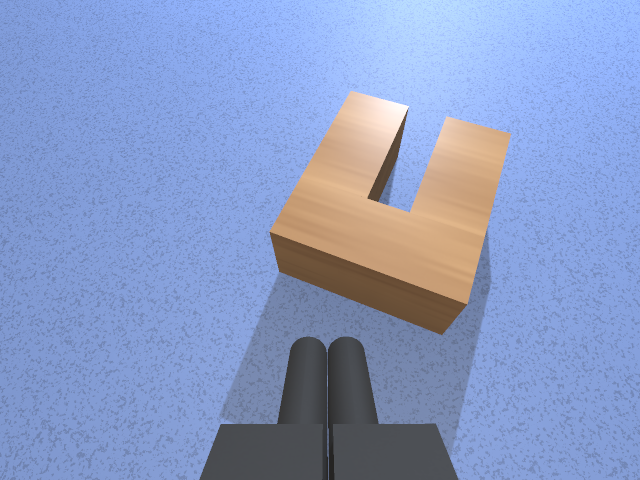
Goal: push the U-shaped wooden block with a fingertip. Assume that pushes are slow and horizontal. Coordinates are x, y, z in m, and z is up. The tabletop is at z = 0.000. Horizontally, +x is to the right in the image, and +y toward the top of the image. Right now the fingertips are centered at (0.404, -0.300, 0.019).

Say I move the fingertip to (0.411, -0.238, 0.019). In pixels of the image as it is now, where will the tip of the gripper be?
(343, 214)

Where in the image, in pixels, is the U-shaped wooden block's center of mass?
(391, 208)

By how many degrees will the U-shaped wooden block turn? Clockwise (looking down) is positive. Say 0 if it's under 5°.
16
